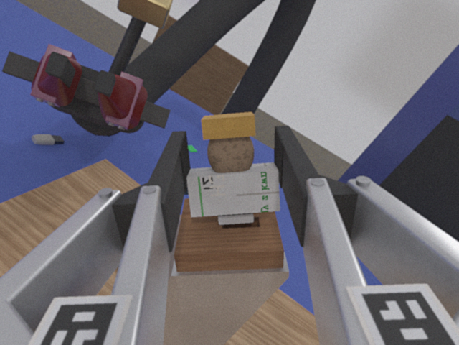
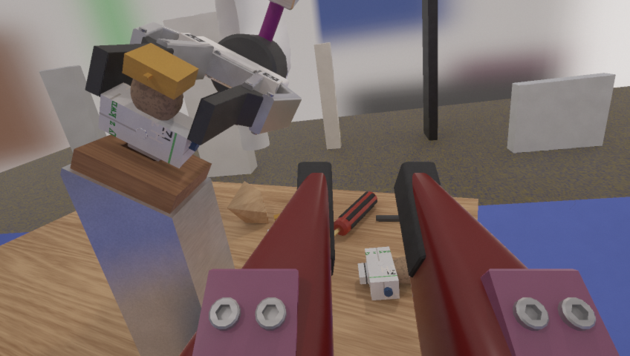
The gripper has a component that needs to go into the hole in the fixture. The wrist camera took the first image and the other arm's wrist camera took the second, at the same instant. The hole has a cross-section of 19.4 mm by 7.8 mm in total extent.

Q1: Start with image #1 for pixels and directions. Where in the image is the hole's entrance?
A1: (240, 222)

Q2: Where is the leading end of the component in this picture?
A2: (236, 221)

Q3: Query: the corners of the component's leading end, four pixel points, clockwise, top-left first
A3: (220, 219), (252, 217), (252, 222), (219, 224)

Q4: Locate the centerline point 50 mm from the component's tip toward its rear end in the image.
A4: (228, 127)

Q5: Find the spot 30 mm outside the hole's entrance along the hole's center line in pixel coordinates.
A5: (239, 173)

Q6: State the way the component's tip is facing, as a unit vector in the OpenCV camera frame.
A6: [0.08, 0.97, 0.25]

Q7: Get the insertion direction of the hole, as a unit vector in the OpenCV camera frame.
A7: [0.05, 0.88, 0.48]

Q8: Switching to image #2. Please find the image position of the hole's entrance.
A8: (142, 150)

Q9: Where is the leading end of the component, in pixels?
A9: (146, 151)

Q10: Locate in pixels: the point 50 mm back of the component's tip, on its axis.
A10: (161, 72)

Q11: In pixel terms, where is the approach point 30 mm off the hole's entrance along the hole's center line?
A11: (156, 102)

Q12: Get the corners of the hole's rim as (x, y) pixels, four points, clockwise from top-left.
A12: (121, 145), (129, 141), (162, 156), (154, 161)

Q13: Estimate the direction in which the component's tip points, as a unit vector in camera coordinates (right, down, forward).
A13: [-0.43, 0.69, 0.58]

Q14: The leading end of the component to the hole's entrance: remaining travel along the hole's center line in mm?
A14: 1.2 mm

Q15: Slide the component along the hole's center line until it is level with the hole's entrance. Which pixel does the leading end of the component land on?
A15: (146, 152)

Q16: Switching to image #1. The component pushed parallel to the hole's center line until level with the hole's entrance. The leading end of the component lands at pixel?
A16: (236, 222)

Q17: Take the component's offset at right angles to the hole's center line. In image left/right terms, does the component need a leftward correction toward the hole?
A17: No

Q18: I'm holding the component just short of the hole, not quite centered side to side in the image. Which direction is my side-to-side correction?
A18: Rightward.

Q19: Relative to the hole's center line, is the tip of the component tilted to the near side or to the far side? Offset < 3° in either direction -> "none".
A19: Near side

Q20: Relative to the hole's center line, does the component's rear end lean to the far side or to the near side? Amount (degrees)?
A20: Far side, 14°

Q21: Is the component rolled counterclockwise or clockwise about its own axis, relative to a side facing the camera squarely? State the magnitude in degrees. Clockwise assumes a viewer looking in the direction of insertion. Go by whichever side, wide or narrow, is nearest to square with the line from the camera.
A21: Clockwise, 1°
